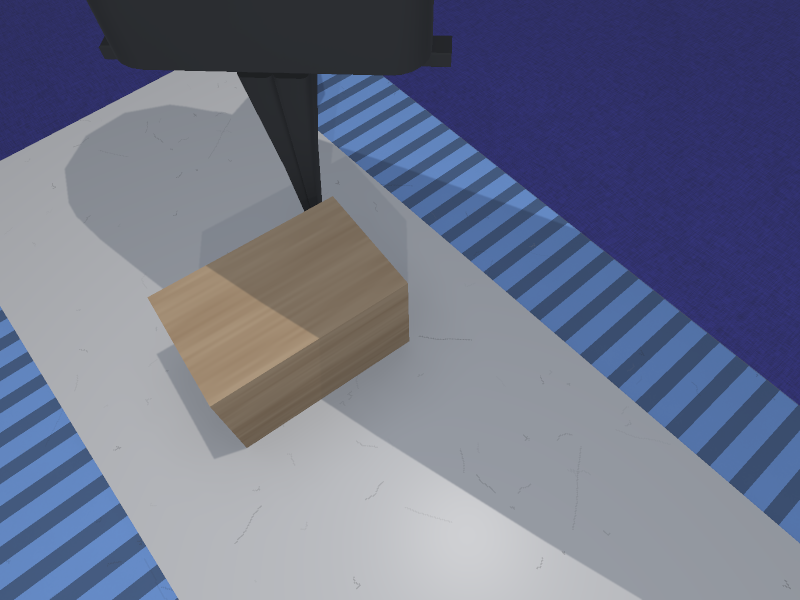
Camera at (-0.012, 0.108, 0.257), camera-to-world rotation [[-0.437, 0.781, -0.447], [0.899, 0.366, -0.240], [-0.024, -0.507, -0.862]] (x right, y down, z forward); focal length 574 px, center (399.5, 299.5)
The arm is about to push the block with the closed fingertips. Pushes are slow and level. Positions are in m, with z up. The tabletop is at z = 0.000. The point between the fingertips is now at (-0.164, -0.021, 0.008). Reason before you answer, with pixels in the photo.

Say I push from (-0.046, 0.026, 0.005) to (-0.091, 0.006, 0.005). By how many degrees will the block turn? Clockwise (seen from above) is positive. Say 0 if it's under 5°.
Center of mass: (290, 321)
Path: (278, 462) to (292, 358)
Looking along the push, its line passes 0.002 m left of the center of mass.
The fingertip meets that side 37° from head-on, so it slides along it, and the force ends up left of the center of mass.
That turns it clockwise.
Answer: 19
